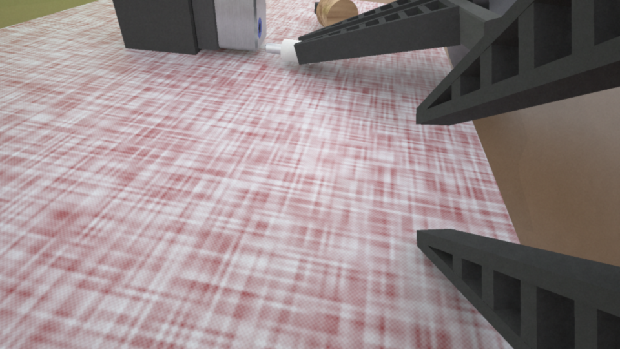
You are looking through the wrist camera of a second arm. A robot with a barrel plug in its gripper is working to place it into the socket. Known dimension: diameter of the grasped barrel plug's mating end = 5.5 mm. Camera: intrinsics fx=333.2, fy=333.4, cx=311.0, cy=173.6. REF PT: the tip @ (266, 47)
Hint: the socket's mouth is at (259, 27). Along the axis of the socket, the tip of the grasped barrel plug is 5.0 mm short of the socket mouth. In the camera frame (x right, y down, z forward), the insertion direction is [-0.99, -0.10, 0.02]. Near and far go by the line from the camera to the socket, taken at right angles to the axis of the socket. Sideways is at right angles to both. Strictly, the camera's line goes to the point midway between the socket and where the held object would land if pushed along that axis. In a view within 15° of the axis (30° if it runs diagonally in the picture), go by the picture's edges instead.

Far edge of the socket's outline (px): (260, 28)
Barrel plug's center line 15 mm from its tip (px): (291, 50)
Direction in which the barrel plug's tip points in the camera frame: [-0.96, -0.20, 0.22]
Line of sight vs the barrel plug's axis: 67°
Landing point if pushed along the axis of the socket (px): (257, 46)
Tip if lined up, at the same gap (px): (268, 28)
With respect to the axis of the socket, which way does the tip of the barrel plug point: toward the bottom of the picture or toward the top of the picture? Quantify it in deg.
Up, 1°
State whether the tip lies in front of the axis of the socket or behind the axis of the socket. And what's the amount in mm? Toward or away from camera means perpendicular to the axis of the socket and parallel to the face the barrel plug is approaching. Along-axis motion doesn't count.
Hard to tell from this view: probably between 7 mm in front and 5 mm behind. A closer look or another angle would help.
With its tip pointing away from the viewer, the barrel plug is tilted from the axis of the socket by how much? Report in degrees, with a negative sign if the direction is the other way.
13
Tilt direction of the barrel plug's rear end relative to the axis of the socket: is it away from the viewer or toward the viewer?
Toward
